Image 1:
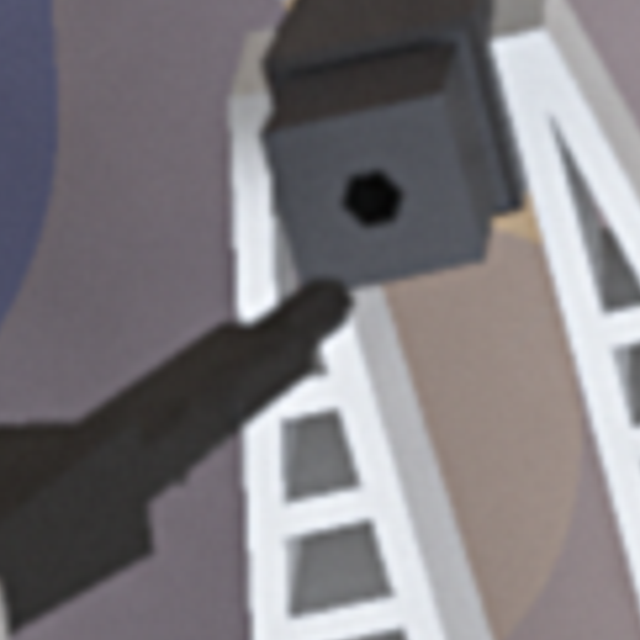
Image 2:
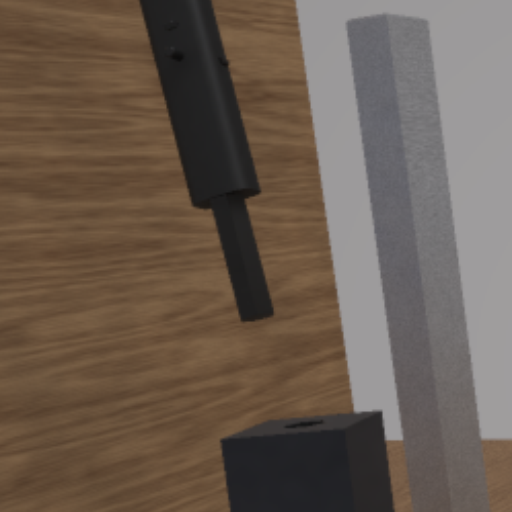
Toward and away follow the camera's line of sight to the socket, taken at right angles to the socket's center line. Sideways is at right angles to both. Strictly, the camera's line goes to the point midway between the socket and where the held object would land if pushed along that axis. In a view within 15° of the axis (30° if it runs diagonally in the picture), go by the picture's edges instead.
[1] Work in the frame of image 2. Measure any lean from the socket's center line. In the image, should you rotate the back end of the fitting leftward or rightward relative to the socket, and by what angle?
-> Rightward, 6°
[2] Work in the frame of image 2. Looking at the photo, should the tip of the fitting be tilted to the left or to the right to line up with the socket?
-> To the left.
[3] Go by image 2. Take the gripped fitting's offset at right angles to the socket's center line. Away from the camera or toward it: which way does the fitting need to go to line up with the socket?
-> away
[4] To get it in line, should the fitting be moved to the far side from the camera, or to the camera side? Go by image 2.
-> To the far side from the camera, 1.6 mm.
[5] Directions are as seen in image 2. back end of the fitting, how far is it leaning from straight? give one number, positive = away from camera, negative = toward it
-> +12°
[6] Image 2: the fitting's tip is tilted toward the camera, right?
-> yes
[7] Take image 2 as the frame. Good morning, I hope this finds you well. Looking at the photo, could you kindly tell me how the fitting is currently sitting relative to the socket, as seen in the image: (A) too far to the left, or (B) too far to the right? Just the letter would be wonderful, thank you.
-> A
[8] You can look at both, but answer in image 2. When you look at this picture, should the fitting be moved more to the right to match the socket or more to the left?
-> right
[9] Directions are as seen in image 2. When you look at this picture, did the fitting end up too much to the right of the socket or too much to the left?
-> left
